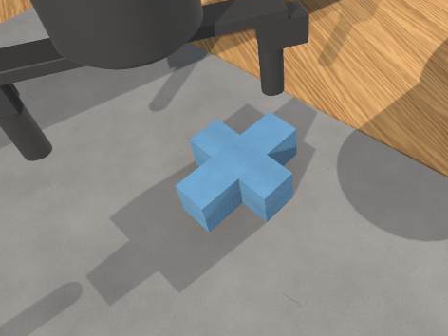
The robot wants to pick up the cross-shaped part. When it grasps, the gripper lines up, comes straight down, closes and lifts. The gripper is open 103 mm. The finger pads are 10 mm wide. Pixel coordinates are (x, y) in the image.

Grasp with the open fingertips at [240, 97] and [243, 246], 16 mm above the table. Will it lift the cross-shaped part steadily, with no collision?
Yes
